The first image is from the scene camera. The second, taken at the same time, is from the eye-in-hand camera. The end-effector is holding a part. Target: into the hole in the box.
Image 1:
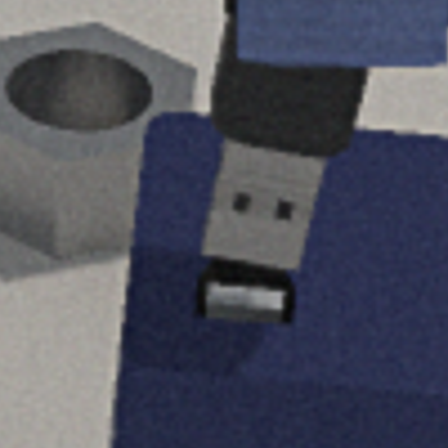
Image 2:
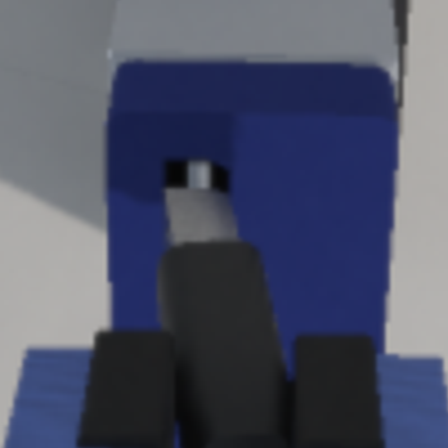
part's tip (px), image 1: (250, 239)
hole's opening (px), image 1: (245, 289)
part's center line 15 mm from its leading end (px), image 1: (287, 86)
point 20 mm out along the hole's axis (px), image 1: (265, 105)
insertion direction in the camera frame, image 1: [-0.06, 0.70, 0.71]
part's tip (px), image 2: (196, 215)
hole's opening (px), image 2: (197, 191)
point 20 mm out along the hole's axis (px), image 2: (191, 283)
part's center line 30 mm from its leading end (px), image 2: (230, 390)
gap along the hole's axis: 5.6 mm
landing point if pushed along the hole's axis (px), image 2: (198, 191)
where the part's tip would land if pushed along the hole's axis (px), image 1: (245, 289)
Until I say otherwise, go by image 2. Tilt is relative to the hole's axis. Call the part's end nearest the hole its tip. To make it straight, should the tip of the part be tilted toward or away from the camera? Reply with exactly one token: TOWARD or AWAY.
AWAY
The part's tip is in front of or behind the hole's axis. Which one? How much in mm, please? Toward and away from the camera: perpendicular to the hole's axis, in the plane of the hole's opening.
0.0 mm
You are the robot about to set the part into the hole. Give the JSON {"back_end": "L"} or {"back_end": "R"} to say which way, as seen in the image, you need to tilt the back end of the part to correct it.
{"back_end": "L"}
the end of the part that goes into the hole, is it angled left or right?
left
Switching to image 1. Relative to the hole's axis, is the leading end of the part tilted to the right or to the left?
left
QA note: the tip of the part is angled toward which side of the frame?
Left
